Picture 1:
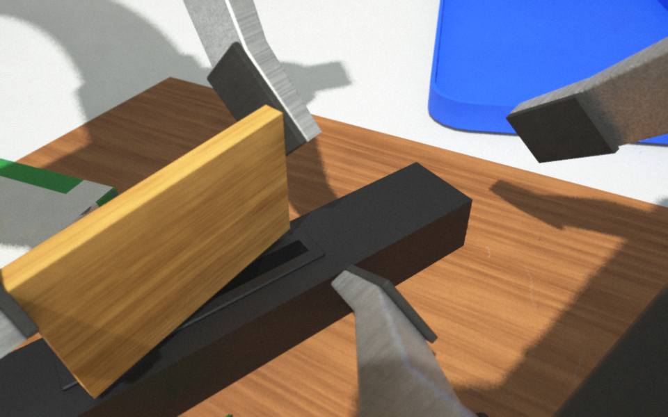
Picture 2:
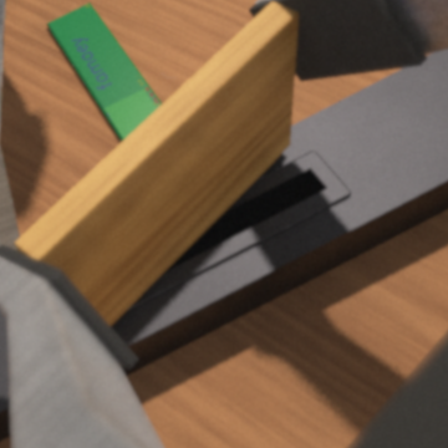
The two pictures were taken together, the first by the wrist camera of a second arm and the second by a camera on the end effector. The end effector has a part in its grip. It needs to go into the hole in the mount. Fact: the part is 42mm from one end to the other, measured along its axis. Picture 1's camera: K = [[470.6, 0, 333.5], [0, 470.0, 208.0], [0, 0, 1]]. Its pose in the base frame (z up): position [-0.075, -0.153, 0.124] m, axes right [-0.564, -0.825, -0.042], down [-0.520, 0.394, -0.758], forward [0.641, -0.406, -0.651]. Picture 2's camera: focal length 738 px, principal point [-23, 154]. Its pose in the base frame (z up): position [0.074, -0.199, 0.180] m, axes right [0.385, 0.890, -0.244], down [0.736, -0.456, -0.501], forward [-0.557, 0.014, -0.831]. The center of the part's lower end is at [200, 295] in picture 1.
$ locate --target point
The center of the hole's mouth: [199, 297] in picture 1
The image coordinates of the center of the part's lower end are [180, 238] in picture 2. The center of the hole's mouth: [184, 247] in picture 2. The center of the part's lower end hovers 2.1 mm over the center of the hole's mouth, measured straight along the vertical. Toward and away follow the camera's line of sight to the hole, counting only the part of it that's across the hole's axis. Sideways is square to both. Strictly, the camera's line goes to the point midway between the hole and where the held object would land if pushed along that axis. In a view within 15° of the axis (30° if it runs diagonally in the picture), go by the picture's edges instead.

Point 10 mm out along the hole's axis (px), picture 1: [191, 272]
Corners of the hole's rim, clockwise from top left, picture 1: [68, 352], [298, 239], [309, 250], [73, 370]
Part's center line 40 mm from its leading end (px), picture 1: [166, 186]
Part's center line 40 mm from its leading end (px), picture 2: [163, 130]
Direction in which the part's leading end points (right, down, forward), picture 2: [0.29, 0.57, 0.77]
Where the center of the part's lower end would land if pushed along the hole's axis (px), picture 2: [180, 242]
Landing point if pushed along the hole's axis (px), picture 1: [201, 300]
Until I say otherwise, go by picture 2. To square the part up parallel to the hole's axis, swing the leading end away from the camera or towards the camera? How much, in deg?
Away, 5°
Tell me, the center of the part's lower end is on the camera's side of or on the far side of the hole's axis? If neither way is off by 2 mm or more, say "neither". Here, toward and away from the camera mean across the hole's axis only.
neither
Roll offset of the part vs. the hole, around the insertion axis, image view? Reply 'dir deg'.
ccw 18
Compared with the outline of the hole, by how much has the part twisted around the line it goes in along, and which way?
Anticlockwise, 18°.
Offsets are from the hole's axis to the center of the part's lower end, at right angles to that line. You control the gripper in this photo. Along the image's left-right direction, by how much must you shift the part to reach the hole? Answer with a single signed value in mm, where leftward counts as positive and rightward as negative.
-1 mm
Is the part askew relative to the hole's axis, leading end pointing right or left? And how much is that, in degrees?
Right, 3°
